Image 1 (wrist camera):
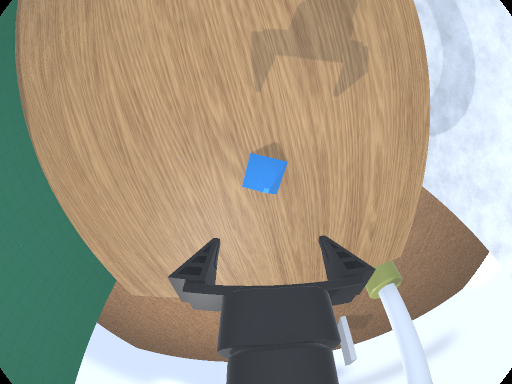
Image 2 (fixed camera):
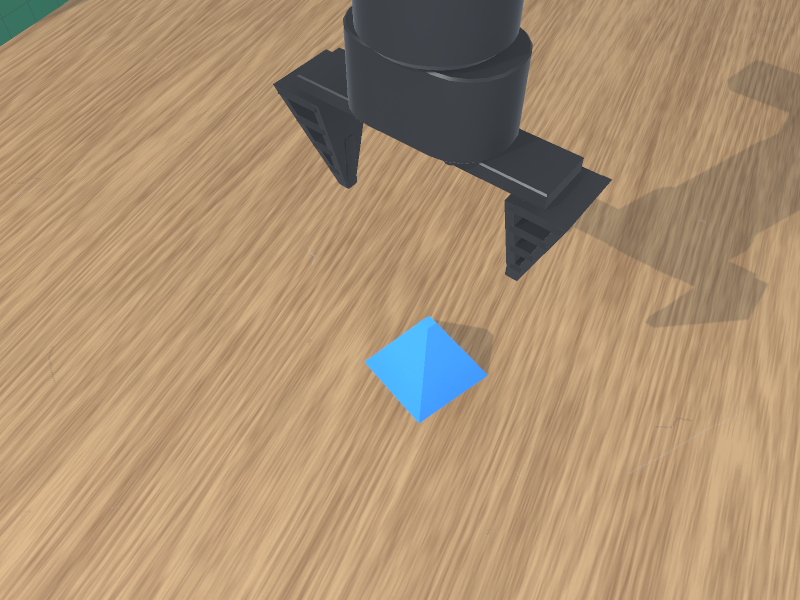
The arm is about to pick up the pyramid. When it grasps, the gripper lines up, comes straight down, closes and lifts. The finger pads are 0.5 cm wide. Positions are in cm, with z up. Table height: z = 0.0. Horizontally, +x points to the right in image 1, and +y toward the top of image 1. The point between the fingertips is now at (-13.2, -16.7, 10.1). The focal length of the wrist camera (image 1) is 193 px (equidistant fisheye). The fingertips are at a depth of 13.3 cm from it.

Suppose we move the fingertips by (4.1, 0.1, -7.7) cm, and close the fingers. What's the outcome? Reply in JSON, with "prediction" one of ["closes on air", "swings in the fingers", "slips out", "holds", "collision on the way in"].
{"prediction": "collision on the way in"}

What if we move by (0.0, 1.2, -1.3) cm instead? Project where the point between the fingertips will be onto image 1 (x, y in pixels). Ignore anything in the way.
(269, 216)

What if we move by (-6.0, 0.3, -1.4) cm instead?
(191, 223)

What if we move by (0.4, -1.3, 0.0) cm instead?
(274, 252)

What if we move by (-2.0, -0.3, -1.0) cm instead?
(243, 234)
